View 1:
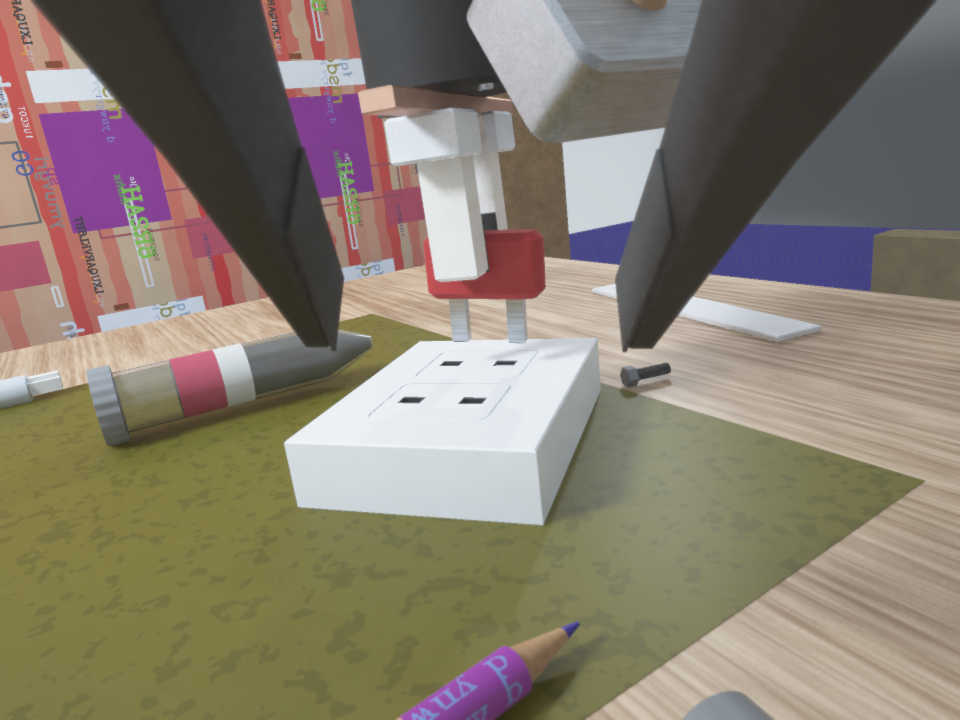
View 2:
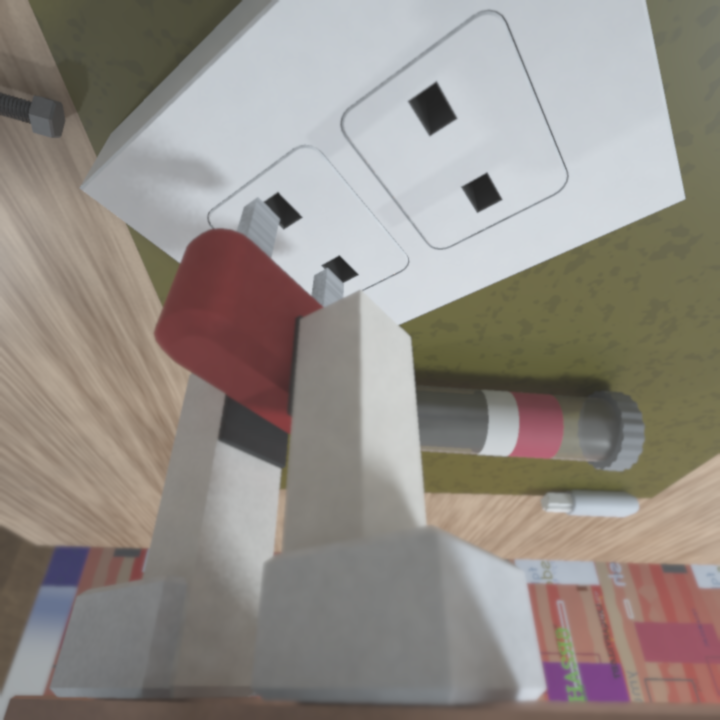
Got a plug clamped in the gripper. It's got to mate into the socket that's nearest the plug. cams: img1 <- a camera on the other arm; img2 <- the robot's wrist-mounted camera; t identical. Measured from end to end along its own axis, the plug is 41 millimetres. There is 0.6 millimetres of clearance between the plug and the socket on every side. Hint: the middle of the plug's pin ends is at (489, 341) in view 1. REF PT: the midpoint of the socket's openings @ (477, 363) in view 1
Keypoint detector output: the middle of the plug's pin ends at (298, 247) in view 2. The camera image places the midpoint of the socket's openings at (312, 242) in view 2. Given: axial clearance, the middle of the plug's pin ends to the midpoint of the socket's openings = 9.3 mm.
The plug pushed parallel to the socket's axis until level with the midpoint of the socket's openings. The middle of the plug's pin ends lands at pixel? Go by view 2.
(301, 219)

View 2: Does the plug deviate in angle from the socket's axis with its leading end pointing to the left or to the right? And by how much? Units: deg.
right, 2°

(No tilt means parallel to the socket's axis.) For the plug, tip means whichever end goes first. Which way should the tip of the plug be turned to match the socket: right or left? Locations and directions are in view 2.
Left

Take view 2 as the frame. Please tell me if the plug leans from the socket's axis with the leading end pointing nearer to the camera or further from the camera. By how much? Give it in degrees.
further, 2°

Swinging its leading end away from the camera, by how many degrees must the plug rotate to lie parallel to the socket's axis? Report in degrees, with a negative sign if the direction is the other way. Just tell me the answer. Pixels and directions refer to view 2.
-2

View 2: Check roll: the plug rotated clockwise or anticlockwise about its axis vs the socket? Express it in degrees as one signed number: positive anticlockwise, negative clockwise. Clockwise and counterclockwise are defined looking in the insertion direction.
0

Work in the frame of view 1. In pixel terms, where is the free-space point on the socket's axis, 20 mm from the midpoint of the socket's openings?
(471, 312)

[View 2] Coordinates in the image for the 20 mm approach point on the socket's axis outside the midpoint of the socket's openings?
(306, 304)

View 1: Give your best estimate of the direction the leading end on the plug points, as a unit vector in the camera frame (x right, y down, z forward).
[0.08, 0.95, 0.32]

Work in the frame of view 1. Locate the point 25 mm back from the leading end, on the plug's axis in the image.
(484, 275)

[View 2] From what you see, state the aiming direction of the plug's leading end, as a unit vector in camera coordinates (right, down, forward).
[0.04, -0.79, 0.61]

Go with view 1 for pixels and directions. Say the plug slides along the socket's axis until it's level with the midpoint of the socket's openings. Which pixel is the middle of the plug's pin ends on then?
(492, 365)

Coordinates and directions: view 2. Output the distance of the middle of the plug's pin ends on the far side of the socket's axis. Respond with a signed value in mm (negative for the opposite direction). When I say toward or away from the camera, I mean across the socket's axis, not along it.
-6.2

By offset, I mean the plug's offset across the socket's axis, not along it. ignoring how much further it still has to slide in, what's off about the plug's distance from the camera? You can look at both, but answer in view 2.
it's too close

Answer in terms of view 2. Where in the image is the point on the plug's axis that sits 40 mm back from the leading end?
(272, 400)

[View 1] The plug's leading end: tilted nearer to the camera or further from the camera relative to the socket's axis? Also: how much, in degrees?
further, 1°
